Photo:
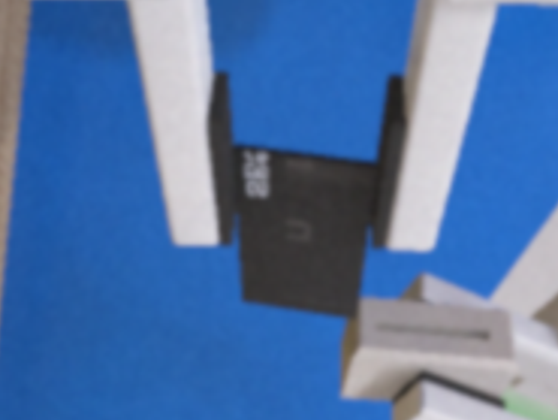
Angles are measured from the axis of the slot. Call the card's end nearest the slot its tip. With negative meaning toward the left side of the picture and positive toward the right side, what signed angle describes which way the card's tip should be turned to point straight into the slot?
-6°
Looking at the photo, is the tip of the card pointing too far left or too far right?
It's pointing too far right.
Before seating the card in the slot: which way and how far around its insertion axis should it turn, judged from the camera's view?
counterclockwise 11°
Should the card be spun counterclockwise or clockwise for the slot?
Counterclockwise
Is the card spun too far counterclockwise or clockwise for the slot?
Clockwise
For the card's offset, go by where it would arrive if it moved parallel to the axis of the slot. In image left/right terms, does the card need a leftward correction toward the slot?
No
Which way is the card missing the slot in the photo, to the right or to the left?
It's missing it to the left.
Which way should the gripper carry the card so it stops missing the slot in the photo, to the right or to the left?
It should carry it to the right.
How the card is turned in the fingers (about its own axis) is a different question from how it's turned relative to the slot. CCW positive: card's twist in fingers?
-10°
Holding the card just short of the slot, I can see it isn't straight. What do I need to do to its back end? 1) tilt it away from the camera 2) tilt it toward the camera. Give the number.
2
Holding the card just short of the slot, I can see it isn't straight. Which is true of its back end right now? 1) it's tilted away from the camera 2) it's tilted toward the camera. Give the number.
1
